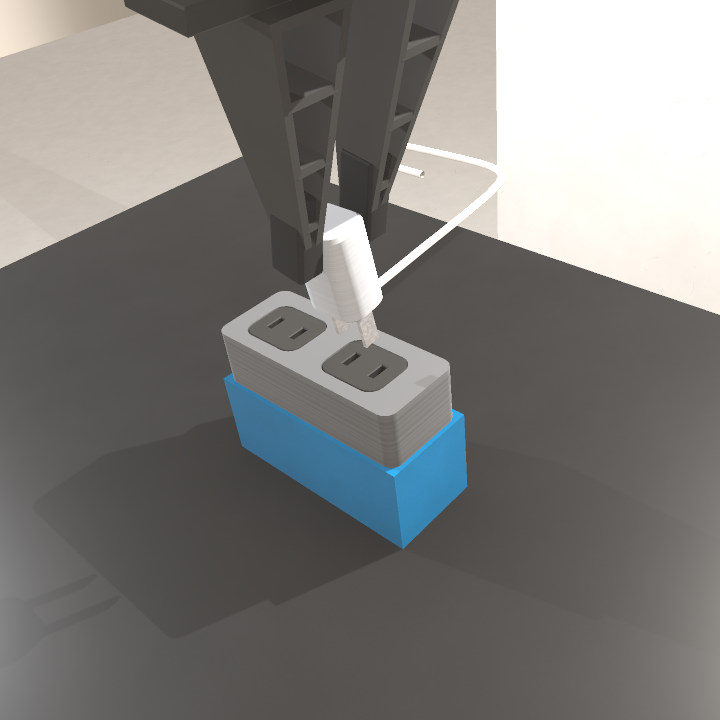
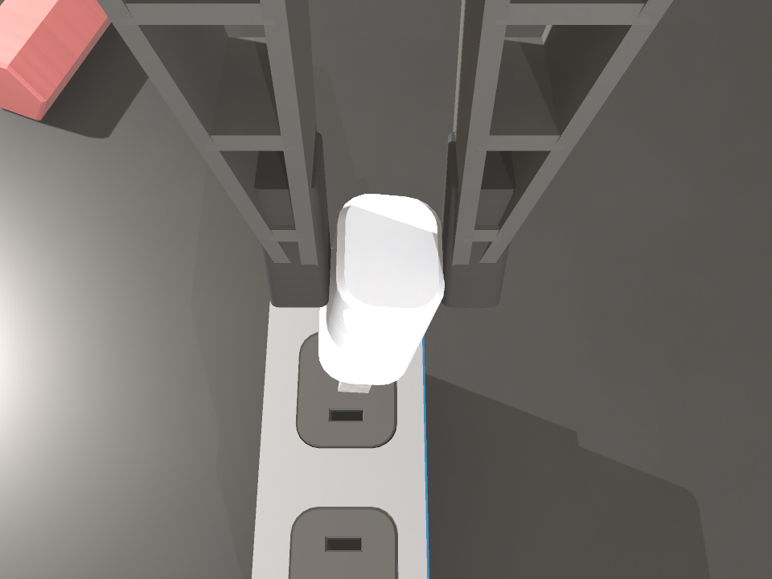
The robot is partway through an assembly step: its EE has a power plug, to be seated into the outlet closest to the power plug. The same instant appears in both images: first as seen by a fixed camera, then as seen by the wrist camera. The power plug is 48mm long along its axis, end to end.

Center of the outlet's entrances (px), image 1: (364, 364)
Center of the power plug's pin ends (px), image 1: (357, 336)
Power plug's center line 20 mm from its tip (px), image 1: (344, 292)
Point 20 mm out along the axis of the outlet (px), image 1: (357, 318)
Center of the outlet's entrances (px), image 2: (347, 387)
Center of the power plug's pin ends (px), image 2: (353, 361)
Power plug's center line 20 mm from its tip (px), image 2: (367, 322)
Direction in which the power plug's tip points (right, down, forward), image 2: [-0.16, 0.45, 0.88]
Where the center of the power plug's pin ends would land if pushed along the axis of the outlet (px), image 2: (355, 384)
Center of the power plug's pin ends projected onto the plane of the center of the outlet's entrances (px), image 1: (362, 368)
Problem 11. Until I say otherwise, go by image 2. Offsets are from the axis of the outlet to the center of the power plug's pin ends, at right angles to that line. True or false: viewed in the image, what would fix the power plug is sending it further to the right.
False
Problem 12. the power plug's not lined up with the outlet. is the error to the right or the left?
to the right
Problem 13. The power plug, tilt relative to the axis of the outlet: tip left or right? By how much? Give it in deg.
9° left
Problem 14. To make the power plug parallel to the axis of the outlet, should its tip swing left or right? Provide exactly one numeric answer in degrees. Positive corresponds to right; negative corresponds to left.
9
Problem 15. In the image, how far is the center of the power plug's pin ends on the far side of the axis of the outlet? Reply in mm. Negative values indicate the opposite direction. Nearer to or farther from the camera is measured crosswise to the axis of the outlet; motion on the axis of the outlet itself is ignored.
1
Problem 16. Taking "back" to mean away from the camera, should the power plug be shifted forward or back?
forward
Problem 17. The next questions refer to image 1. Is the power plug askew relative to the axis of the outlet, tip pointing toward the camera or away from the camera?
Away
